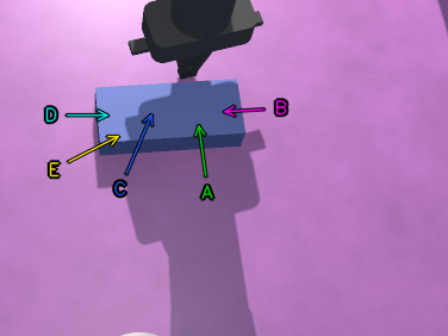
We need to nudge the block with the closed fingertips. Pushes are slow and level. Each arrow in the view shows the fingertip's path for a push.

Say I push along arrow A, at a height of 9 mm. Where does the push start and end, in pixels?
From (205, 176) to (198, 126)

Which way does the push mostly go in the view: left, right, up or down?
up

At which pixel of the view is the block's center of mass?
(168, 117)

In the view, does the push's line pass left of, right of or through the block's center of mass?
Right of it

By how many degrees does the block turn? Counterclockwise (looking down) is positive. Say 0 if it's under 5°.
18
